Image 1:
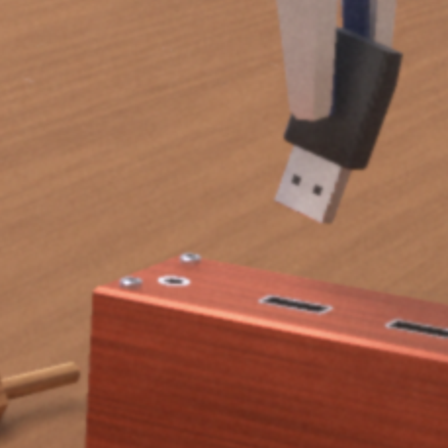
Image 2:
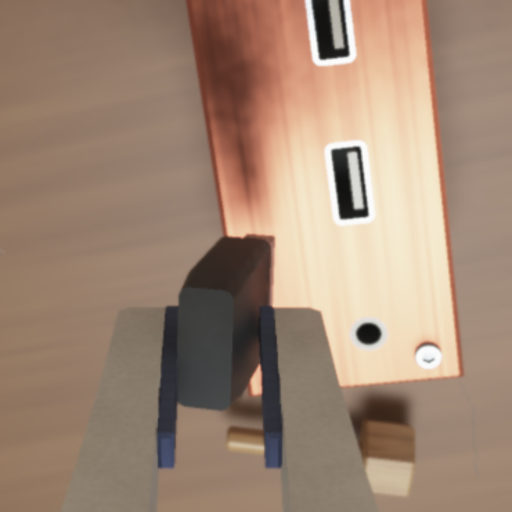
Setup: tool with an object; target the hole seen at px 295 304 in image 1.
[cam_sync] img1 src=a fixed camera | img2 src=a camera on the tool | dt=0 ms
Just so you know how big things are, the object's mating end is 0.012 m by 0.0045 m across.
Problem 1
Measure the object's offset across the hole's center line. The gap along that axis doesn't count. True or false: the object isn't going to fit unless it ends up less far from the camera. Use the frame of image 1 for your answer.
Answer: True
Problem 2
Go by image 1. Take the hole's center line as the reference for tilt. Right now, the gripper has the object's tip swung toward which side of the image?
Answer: Left
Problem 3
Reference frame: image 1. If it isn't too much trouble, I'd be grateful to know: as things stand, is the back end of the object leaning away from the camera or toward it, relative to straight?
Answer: Away
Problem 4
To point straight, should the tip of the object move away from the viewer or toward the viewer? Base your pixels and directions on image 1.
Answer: away
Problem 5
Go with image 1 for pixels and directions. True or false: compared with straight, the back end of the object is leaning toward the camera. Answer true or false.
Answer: false
